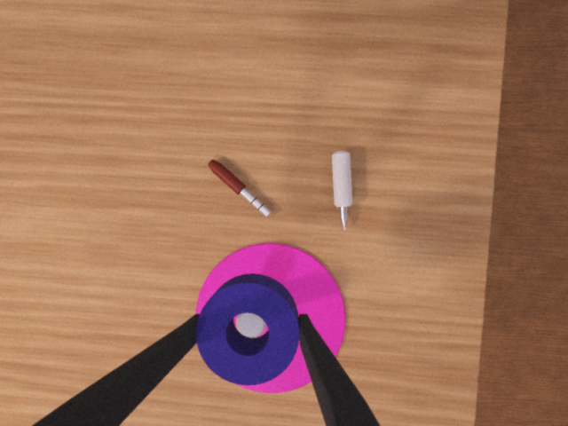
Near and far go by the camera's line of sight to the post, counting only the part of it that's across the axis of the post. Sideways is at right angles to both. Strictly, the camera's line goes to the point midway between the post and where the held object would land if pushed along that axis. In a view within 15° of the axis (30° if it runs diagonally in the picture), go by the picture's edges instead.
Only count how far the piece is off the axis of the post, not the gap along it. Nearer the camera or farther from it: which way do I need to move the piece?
Farther from it.
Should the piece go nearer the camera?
No
